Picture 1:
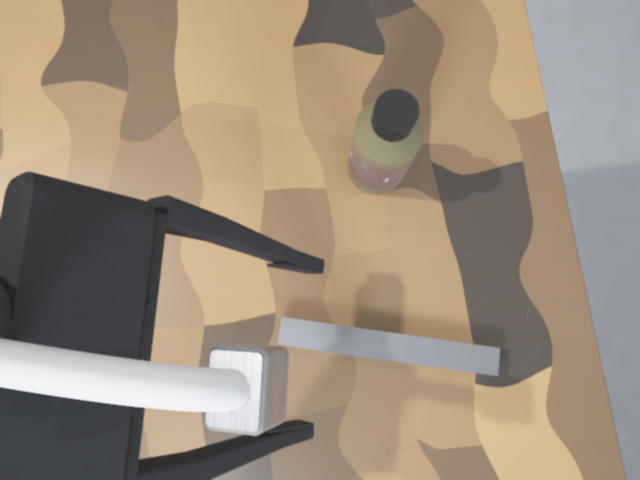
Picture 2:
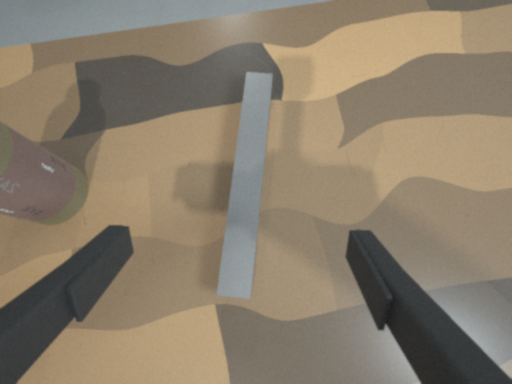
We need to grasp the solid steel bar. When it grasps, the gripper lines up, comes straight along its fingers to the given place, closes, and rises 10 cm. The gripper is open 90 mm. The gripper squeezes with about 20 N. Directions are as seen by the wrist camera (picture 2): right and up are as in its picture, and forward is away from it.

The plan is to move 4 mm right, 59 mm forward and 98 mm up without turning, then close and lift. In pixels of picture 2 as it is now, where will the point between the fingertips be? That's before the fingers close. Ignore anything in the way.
[250, 68]

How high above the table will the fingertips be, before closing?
54 mm

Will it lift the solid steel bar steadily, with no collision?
No.
